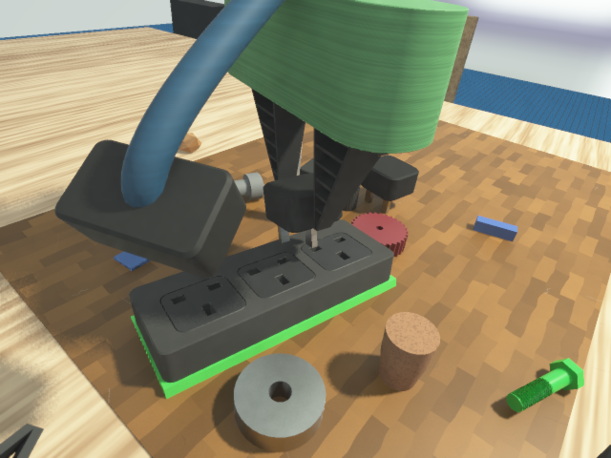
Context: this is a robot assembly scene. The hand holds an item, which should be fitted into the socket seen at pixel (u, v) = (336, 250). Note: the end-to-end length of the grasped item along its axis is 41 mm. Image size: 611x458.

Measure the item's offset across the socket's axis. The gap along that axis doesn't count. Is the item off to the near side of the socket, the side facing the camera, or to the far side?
near
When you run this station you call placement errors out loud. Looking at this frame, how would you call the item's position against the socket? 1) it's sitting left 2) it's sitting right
1
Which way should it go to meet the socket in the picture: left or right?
Right
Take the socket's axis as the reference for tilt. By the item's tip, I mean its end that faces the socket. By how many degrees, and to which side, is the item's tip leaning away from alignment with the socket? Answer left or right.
5.8 degrees, right
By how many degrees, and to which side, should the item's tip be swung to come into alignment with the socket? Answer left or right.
5.8 degrees, left
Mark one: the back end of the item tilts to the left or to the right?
left
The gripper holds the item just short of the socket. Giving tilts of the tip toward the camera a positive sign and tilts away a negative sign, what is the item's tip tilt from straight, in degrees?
+6.8°
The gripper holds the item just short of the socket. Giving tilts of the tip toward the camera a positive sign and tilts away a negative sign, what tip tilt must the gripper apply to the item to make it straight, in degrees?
-6.8°
